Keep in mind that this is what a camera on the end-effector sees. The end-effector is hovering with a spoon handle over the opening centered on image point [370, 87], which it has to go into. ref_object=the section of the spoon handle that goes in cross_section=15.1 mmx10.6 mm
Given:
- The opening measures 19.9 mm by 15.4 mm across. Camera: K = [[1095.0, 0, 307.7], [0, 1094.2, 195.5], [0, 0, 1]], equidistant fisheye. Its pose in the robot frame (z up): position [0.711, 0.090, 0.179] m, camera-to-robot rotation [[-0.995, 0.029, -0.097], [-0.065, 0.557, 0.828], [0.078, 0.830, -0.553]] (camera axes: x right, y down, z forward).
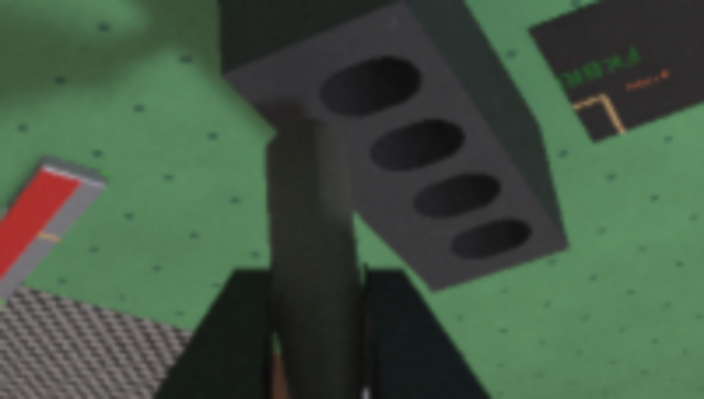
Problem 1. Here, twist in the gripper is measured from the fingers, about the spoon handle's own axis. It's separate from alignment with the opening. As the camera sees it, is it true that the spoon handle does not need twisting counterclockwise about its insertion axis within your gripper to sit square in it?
Yes
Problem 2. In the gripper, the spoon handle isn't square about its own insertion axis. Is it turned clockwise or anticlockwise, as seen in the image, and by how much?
anticlockwise, 22.7°
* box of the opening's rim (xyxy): [319, 56, 422, 116]
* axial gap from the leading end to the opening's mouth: 7 mm
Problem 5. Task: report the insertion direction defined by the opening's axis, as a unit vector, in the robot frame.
[0.00, 0.00, -1.00]
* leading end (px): (302, 133)
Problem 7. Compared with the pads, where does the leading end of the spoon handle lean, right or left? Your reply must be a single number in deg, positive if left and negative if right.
3.8
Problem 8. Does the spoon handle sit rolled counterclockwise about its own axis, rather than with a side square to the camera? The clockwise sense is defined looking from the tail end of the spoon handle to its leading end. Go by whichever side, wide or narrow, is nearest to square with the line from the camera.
yes
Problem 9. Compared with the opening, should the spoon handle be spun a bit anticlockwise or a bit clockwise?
anticlockwise
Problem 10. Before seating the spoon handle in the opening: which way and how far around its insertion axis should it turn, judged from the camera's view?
counterclockwise 6.0°
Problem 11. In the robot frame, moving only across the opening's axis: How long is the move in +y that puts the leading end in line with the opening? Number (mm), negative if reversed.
-5
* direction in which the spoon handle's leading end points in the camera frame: [-0.07, -0.74, 0.67]
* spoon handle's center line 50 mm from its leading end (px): (322, 356)
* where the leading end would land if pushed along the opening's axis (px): (300, 106)
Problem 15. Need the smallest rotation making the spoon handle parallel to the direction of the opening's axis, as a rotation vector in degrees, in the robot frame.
[-9, -1, 0]
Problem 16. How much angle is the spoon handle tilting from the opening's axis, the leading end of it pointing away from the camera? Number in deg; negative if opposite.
8.7
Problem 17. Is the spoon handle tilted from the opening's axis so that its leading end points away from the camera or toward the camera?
away
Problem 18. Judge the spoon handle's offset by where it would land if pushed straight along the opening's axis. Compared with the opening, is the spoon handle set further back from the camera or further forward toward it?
Further back
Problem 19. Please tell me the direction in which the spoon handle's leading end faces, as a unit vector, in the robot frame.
[-0.02, 0.15, -0.99]
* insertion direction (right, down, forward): [-0.08, -0.83, 0.55]
